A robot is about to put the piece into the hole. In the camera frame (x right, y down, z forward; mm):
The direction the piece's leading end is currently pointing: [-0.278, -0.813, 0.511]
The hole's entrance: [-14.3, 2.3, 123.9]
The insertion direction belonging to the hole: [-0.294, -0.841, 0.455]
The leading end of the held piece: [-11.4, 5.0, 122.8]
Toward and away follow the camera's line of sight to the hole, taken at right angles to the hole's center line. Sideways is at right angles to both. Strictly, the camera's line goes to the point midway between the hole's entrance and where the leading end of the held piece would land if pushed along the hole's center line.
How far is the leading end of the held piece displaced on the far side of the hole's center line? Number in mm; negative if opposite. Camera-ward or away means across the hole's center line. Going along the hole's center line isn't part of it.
0.4

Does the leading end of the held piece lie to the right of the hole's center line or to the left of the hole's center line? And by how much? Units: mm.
1.9 mm right

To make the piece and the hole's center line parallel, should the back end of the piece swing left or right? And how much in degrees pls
1° right

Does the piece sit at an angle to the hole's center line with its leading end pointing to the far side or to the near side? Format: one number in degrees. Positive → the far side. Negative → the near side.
4
